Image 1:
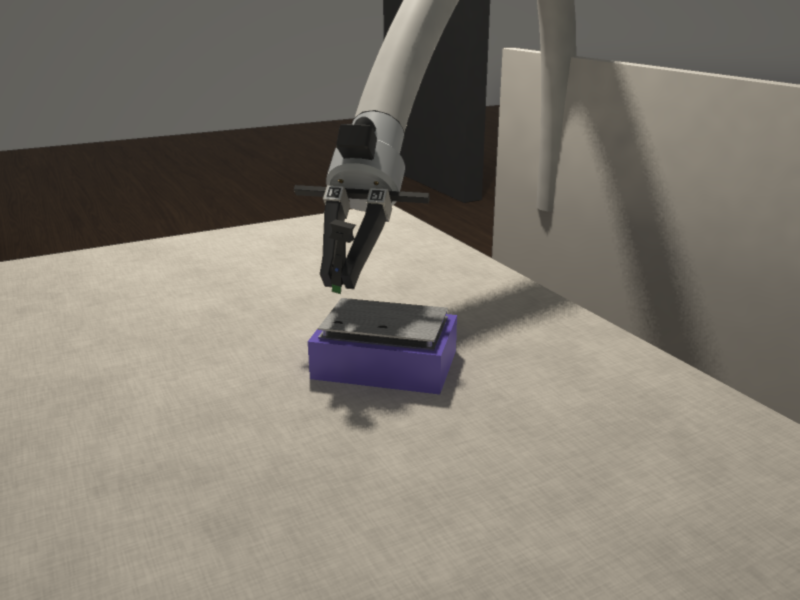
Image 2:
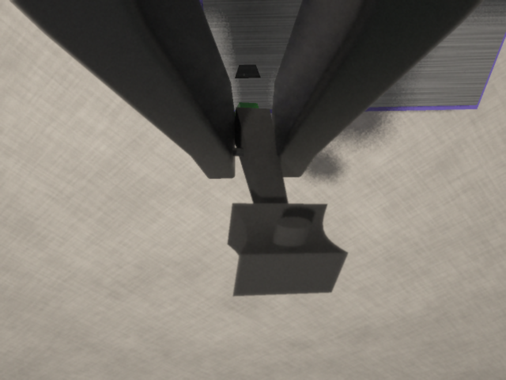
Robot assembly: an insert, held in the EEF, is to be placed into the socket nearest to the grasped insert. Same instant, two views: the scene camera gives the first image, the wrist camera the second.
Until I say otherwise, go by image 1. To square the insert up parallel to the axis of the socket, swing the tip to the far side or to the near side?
Near side
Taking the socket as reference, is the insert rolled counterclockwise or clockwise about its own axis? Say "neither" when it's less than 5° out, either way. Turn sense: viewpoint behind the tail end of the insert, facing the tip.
Clockwise
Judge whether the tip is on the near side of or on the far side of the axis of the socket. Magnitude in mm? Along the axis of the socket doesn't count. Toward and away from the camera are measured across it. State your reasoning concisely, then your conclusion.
Image 1: tip at (337, 292), socket at (338, 322)
Image 2: tip at (247, 109), socket at (247, 71)
Let g be the gap along the axis, d the offset away from image 1's camera, and s the offset to the right in image 1
s ≈ 0.0 mm
In image 1 it looks 26.8 mm out along the axis: 0.91 g + 0.43 d = 26.8
In image 2 it looks 11.3 mm out along the axis: 0.38 g - 0.87 d - 0.32 s = 11.3
Solving: g = 29.5 mm, d = -0.1 mm
Answer: Near side, 0.1 mm
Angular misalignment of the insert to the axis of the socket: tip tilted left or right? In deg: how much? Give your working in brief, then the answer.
Tip at (337, 292)
50 mm back along its center line: (341, 240)
If it were straight, that would be at (335, 239)
The difference has a component of 6.6 px right
At about 1.16 px/mm, that's 6.6 / 1.16 = 5.7 mm
Its tail end leans asin(5.7 / 50) = 7° that way, so its tip points left
Answer: Left, 7°
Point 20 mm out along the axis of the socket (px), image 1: (337, 302)
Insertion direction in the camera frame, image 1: [0.00, 0.92, 0.40]
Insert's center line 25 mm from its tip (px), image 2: (258, 153)
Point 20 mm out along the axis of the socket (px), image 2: (247, 95)
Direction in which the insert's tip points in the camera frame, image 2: [-0.13, -0.64, 0.76]
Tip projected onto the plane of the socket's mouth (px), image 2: (247, 71)
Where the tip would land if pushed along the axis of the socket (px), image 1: (338, 322)
